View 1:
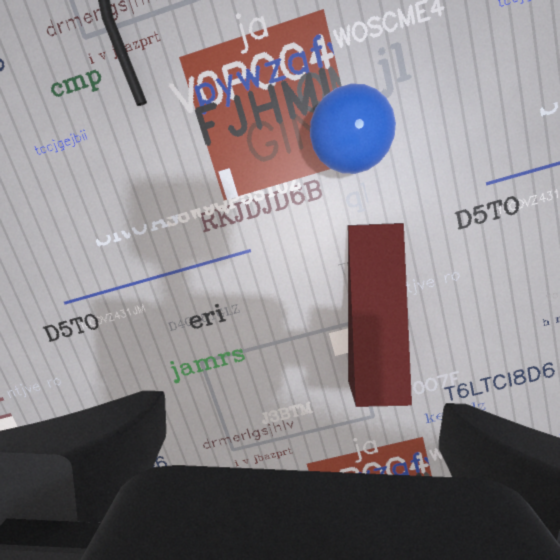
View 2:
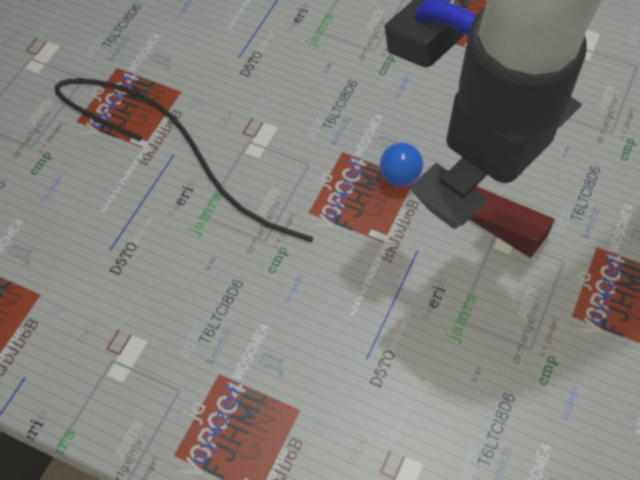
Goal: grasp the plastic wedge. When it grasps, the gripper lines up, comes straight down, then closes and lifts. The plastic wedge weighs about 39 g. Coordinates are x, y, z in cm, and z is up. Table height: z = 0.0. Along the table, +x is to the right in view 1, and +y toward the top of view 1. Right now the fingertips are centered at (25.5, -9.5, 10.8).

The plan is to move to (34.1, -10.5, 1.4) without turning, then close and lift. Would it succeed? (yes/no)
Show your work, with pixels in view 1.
Open fingertips: (378, 335) and (535, 341)
Their height above the table: 1.4 cm
Way in: a finger hits the plastic wedge at (379, 350).
Answer: no

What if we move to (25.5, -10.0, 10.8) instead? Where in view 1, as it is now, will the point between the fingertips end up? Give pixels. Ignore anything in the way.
(302, 436)

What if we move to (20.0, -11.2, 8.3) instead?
(155, 421)

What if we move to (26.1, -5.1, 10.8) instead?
(328, 280)

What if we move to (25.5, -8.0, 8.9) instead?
(301, 349)

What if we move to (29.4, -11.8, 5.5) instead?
(385, 399)

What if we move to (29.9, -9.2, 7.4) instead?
(413, 363)

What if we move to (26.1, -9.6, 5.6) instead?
(312, 354)
